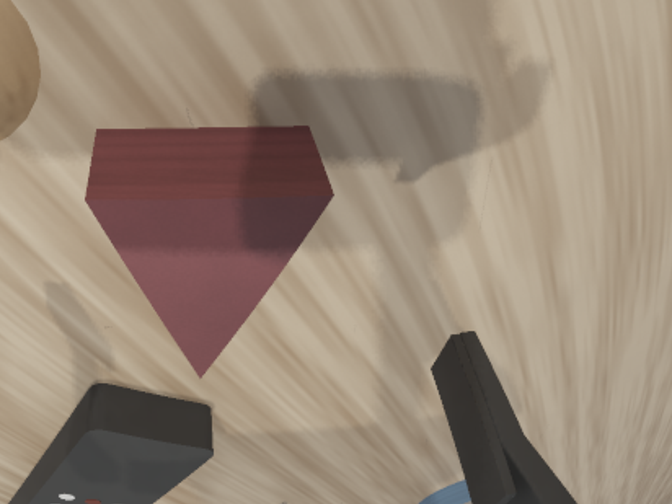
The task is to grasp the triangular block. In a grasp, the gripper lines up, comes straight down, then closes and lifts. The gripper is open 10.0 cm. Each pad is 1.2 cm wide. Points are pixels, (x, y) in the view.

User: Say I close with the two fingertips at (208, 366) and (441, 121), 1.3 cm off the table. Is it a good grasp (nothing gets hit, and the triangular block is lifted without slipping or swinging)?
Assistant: No.
